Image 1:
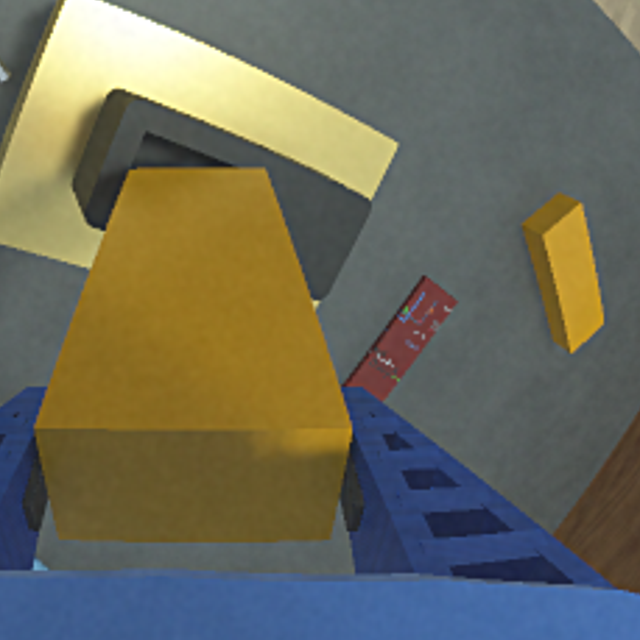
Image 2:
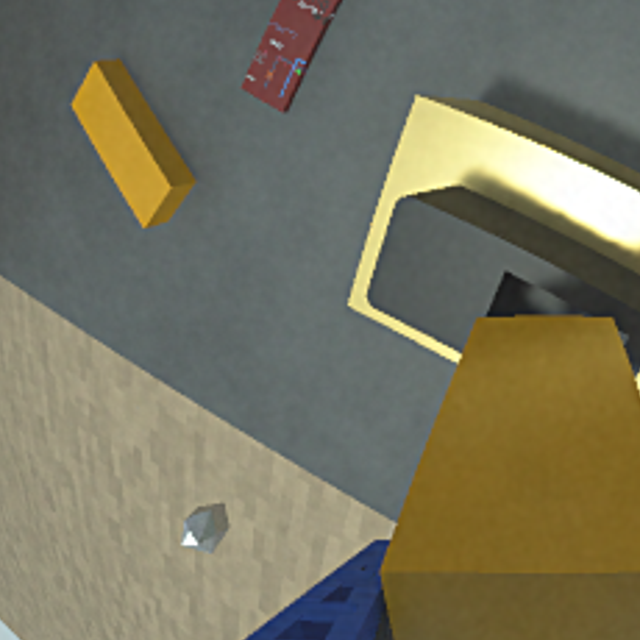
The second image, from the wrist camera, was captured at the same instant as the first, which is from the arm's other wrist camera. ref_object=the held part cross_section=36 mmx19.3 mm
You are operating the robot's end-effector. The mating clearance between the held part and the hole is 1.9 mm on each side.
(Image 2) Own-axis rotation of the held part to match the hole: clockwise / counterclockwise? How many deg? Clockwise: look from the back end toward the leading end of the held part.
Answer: Clockwise, 25°

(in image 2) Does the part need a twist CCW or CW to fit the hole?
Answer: It needs a 25° twist CW.

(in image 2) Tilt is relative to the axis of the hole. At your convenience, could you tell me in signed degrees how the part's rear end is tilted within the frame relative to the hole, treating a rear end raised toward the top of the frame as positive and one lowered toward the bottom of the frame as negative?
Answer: +2°

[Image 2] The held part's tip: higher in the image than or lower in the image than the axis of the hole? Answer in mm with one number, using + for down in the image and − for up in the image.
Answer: 0.3

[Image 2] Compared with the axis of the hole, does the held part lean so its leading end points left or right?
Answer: Left

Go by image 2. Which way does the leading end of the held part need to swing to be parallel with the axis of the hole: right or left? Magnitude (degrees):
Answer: Right, 17°

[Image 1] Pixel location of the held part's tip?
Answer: [197, 202]

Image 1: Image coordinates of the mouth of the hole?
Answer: [192, 191]

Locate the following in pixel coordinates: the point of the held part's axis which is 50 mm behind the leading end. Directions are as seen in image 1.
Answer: [196, 281]

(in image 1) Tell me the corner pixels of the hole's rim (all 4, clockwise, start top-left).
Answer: [145, 131], [266, 179], [234, 247], [114, 206]

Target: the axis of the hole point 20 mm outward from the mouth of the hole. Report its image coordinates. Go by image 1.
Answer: [213, 210]

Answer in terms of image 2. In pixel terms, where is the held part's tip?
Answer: [544, 350]

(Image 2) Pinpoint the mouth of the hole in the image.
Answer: [550, 335]

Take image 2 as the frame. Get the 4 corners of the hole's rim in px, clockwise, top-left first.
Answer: [505, 270], [629, 336], [593, 400], [477, 336]

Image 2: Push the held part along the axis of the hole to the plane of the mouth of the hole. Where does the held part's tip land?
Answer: [557, 337]

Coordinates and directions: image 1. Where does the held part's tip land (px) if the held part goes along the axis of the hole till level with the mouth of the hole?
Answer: [185, 191]

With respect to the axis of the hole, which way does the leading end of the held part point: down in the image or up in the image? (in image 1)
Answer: Up

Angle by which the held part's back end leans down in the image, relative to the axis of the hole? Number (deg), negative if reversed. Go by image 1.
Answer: 2
